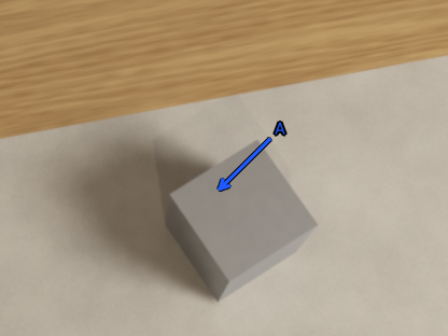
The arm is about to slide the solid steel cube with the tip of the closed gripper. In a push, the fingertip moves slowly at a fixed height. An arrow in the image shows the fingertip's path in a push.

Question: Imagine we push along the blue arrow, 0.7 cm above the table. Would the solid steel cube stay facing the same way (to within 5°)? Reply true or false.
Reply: false
